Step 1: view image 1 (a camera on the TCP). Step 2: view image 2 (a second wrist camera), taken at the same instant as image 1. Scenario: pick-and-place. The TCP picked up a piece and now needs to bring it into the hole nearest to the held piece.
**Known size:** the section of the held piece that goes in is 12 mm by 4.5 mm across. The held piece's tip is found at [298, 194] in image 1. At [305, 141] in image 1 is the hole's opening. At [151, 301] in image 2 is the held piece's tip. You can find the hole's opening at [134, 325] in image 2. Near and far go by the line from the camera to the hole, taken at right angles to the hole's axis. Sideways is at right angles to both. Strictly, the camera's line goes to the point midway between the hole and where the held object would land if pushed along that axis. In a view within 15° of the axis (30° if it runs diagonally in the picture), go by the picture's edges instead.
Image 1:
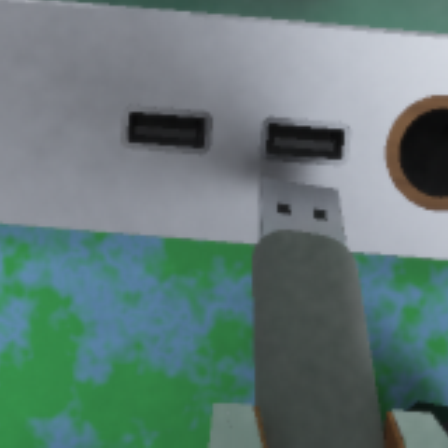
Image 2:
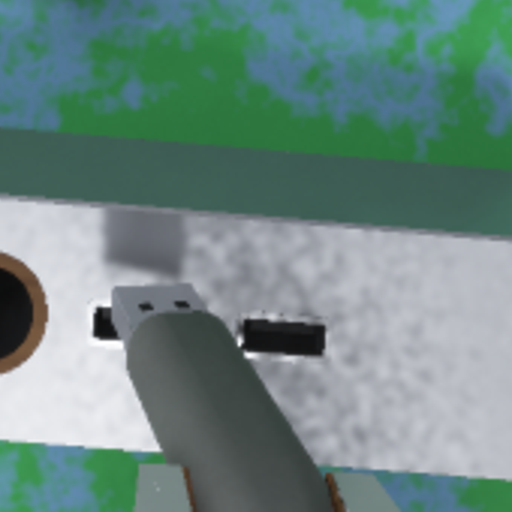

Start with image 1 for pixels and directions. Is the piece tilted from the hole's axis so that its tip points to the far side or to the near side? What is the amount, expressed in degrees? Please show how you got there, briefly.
If it were straight, the piece would be seen about 35° from end-on
It's seen about 41° from end-on
Its rear end leans 41 - 35 = 6° to the far side, so its tip points to the near side
Final answer: 6 deg to the near side

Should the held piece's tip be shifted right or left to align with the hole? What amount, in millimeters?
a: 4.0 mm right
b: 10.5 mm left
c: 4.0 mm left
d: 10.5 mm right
a

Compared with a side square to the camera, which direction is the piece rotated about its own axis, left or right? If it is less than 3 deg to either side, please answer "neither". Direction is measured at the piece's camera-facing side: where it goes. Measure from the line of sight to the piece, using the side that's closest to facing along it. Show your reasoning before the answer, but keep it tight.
Across its tip, its midline runs from [259, 188] to [337, 200]
Square to the camera, that would run from [259, 194] to [337, 195]
So it's rolled about 9° right
Final answer: Right

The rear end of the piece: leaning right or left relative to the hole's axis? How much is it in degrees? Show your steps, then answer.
Tip at [298, 194]
30 mm back along its center line: [315, 390]
If it were straight, that would be at [354, 358]
The difference has a component of 48.5 px left
At about 8.22 px/mm, that's 48.5 / 8.22 = 5.9 mm
Its rear end leans asin(5.9 / 30) = 11° that way, so its tip points right
Final answer: 11 deg left

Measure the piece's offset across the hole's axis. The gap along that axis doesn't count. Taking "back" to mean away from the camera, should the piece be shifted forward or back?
forward

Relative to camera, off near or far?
Far

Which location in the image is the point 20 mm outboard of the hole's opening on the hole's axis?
[339, 229]

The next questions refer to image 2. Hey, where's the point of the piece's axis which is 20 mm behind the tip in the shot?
[199, 391]

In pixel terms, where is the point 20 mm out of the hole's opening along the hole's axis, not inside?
[155, 444]

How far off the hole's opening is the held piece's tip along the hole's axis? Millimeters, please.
3.6 mm

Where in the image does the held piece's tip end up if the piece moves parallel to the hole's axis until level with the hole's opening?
[148, 283]

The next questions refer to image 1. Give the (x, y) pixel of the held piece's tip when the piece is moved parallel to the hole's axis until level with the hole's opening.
[292, 180]

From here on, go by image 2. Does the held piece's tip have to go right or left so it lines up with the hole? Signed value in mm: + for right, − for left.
-3.1

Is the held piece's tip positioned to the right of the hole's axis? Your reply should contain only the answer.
Yes

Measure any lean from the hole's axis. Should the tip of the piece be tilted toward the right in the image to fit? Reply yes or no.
yes

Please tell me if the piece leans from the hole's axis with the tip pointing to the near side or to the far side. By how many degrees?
7 deg to the far side

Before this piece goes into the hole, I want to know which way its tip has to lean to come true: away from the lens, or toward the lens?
Toward the lens
